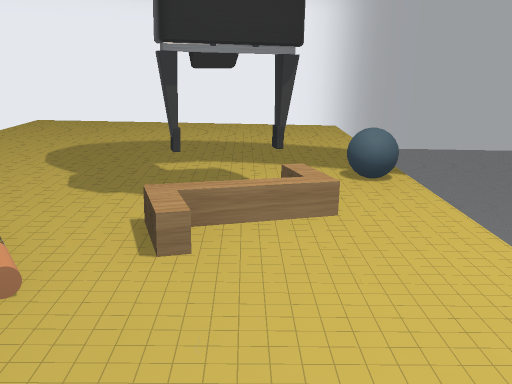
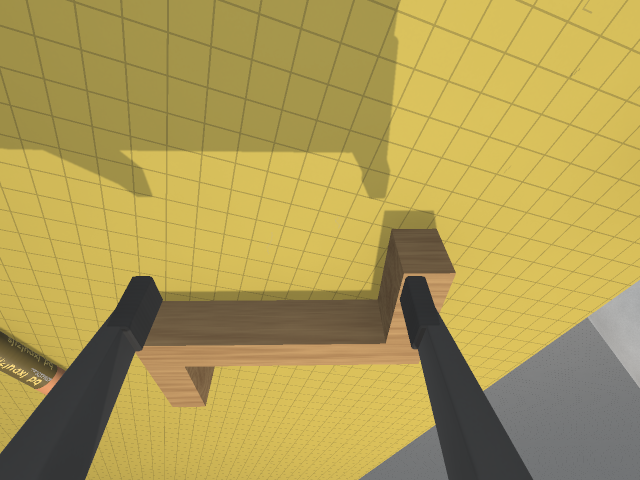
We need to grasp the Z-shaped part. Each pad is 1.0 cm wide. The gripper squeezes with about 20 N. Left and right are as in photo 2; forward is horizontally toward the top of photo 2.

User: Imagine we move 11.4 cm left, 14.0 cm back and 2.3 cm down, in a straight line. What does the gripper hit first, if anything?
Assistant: The Z-shaped part
